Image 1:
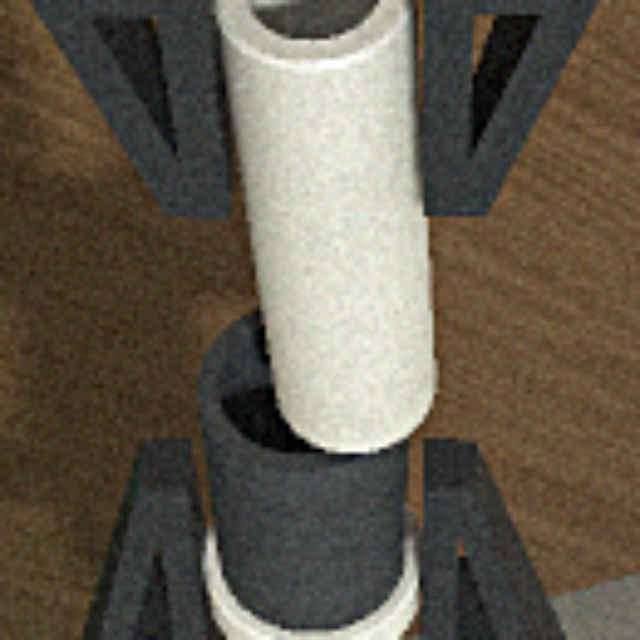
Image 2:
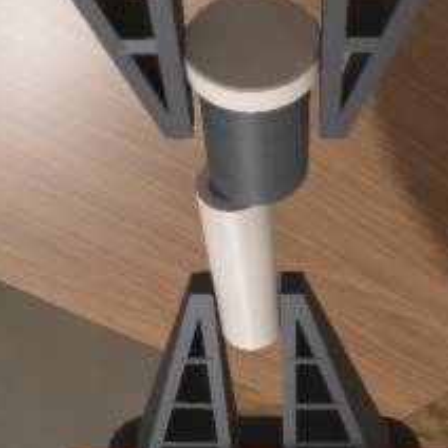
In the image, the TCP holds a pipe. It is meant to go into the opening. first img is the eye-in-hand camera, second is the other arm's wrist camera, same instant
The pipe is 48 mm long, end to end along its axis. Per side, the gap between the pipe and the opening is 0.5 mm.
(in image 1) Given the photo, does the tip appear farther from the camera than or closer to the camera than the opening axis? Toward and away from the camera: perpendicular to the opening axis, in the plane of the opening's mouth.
Closer
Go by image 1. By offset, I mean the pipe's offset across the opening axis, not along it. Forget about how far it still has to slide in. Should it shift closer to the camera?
No
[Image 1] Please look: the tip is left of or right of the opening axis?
Right
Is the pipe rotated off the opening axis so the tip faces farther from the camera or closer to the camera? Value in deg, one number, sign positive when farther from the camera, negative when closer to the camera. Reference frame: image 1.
+3.6
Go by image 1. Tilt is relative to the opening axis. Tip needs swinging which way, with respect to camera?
Toward the camera.
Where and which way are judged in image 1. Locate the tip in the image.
(355, 383)
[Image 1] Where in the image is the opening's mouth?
(301, 383)
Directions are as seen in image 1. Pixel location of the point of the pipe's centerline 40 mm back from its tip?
(322, 65)
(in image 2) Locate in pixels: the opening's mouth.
(258, 163)
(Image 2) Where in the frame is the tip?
(232, 182)
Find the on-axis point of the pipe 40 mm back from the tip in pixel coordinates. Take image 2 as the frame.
(249, 305)
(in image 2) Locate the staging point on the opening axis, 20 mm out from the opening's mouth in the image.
(261, 226)
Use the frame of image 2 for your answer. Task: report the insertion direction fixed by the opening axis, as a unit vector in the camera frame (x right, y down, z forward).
[0.00, -0.45, -0.89]
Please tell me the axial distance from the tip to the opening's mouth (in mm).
3 mm
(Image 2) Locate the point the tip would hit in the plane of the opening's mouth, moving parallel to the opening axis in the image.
(231, 172)
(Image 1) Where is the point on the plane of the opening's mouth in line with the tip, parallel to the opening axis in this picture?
(355, 403)
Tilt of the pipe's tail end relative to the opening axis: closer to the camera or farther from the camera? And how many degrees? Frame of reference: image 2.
Closer, 3.9 degrees
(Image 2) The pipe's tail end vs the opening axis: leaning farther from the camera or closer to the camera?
Closer
